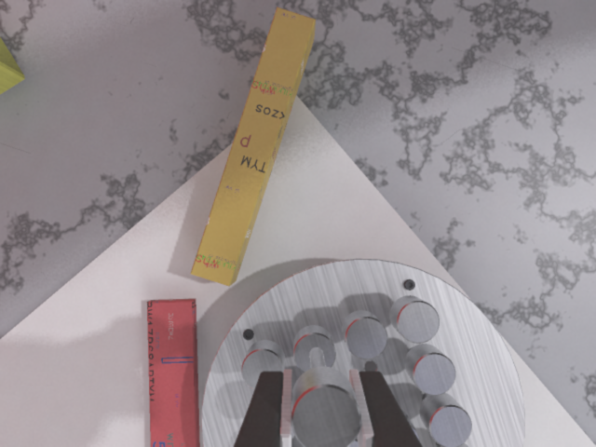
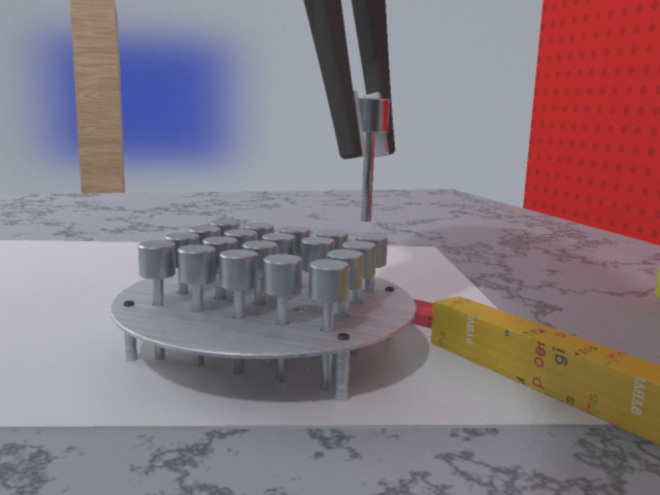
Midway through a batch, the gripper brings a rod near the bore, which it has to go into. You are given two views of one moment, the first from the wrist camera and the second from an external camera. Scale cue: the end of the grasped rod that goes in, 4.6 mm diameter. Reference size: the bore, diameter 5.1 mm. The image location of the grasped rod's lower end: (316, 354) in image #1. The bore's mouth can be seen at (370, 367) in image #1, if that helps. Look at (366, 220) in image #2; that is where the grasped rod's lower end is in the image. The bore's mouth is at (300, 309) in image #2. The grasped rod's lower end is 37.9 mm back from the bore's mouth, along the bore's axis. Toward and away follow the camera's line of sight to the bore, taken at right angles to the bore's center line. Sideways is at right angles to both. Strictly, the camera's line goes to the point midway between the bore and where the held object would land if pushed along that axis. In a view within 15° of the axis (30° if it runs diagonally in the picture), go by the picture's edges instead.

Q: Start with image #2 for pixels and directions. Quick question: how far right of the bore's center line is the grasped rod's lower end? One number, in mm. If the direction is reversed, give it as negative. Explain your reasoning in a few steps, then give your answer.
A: Tip at (366, 220), bore at (300, 309)
Gap along the axis ≈ 37.9 mm
Pushed straight in, it lands at (362, 303)
Its miss has a component of 61.9 px right
Scale that way ≈ 2.27 px/mm
Offset = 61.9 / 2.27 = 27.3 mm
Final answer: +27.3

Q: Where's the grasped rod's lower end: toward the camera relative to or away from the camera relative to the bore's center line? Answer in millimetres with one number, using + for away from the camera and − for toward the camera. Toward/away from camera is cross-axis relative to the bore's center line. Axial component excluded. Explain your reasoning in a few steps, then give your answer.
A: Image #2: tip at (366, 220), bore at (300, 309)
Image #1: tip at (316, 354), bore at (370, 367)
Let g be the gap along the axis, d the offset away from image #2's camera, and s the offset to the right in image #2
s ≈ 27.3 mm
In image #2 it looks 38.7 mm out along the axis: 0.95 g + 0.31 d - 0.02 s = 38.7
In image #1 it looks -13.9 mm across the axis (right is positive): -0.99 d - 0.14 s = -13.9
Solving: g = 38.0 mm, d = 10.2 mm
Final answer: +10.2

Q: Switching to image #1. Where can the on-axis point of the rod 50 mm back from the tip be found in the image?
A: (325, 416)

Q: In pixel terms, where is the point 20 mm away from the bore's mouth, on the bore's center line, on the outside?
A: (379, 384)

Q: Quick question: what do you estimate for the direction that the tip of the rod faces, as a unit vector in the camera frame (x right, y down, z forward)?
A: [0.00, 0.02, 1.00]

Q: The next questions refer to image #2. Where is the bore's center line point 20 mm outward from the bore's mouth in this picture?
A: (301, 264)

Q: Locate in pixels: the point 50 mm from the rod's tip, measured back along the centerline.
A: (371, 103)

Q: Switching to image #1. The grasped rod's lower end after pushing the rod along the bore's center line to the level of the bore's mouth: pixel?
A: (312, 328)

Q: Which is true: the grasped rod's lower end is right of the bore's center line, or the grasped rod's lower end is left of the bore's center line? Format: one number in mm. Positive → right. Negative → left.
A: -17.2

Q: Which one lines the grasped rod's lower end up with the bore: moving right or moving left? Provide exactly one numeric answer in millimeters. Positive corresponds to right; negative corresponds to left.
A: +17.2
